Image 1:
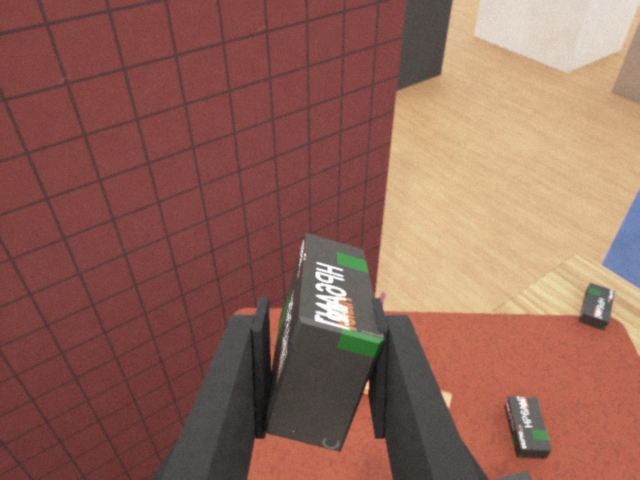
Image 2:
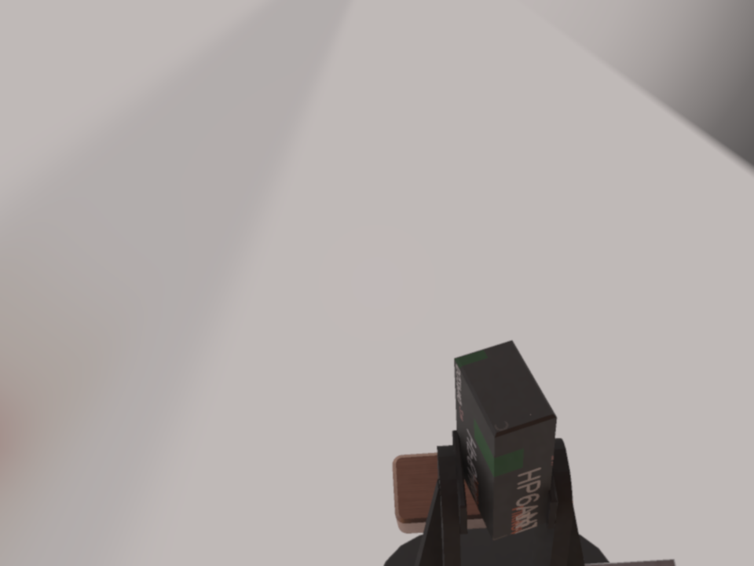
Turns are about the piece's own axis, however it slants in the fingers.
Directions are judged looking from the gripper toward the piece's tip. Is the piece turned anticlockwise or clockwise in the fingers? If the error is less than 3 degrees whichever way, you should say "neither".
clockwise

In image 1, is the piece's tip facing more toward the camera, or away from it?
away

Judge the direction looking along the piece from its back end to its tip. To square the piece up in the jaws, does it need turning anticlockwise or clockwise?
anticlockwise
